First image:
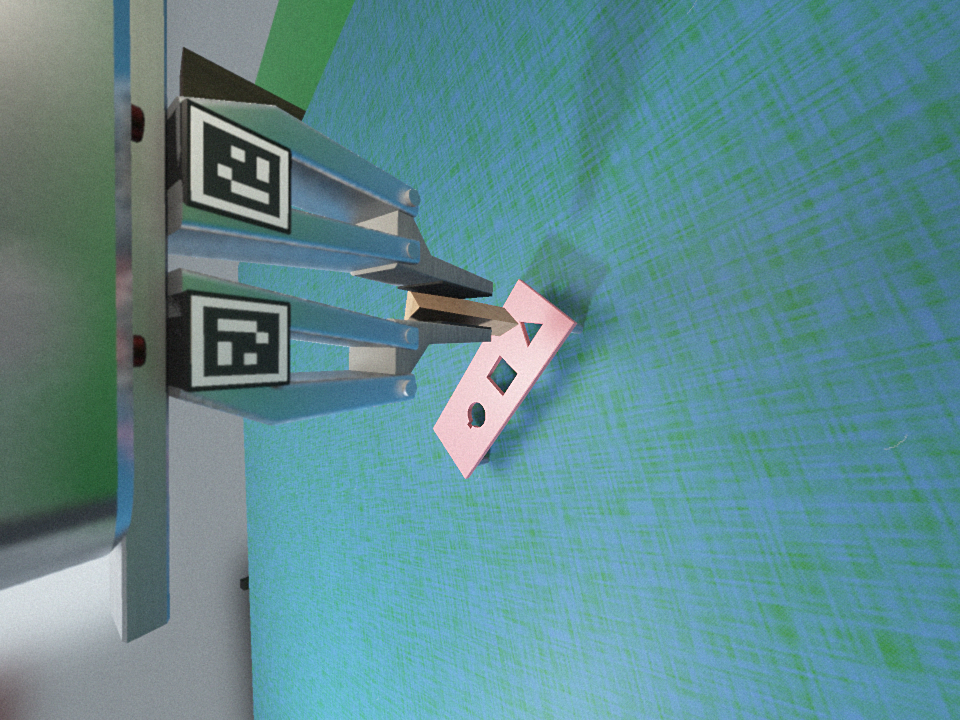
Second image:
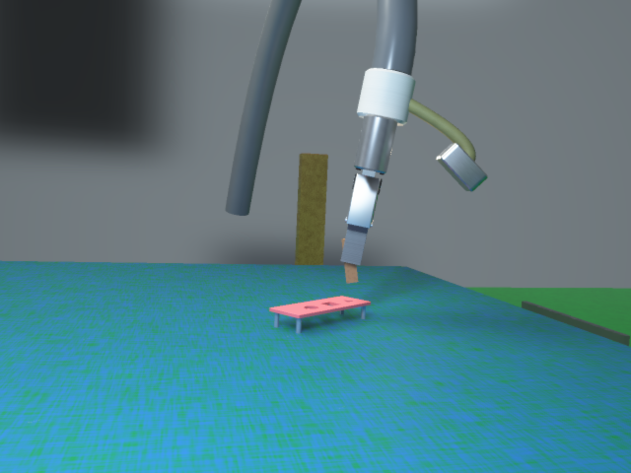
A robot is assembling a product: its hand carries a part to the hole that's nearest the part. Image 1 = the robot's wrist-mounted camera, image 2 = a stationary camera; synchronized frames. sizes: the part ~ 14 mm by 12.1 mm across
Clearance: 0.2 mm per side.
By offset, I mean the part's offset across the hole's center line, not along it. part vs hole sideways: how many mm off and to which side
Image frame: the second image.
1.9 mm, right

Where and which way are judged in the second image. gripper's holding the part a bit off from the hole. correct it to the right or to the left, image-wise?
to the left

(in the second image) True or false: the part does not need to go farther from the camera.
True

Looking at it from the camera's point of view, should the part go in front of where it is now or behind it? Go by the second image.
front

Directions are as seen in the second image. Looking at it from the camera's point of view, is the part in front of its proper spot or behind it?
behind

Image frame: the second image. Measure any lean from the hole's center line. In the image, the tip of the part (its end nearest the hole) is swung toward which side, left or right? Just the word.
right

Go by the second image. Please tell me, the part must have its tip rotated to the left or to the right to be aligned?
To the left.

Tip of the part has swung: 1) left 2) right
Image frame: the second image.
2
